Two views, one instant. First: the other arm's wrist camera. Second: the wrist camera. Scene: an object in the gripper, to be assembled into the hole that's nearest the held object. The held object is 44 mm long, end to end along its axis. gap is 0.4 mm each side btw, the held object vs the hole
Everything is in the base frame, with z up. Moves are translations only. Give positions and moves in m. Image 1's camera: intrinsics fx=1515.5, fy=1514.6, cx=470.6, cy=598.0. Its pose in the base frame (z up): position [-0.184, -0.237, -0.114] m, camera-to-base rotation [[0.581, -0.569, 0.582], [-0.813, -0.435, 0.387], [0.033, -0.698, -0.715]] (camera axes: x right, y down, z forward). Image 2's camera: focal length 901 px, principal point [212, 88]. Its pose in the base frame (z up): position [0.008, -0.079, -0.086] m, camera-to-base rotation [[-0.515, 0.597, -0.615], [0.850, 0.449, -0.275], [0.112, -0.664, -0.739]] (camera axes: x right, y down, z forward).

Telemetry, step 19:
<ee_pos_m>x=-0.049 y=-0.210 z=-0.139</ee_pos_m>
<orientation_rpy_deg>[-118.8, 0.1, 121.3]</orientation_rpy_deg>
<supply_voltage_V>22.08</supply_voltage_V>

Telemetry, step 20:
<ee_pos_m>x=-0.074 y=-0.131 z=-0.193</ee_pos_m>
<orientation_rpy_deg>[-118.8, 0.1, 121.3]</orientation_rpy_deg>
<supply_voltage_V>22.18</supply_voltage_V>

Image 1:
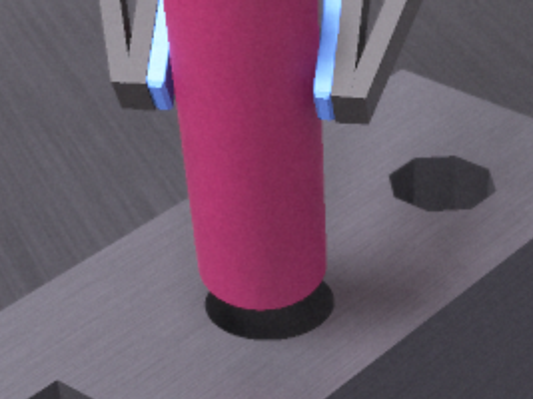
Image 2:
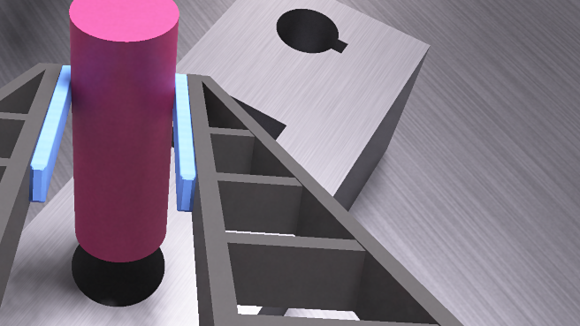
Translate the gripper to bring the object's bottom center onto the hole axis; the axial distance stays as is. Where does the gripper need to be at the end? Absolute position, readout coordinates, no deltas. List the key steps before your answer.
Now at x=-0.074 y=-0.131 z=-0.193
Move by x=0.002 y=0.001 z=0.000
x: -0.074 + 0.002 = -0.072
y: -0.131 + 0.001 = -0.130
z: -0.193 + 0.000 = -0.193
So: x=-0.072 y=-0.130 z=-0.193
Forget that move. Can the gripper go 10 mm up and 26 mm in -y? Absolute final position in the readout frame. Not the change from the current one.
x=-0.074 y=-0.157 z=-0.183
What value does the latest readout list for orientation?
[-118.8, 0.1, 121.3]
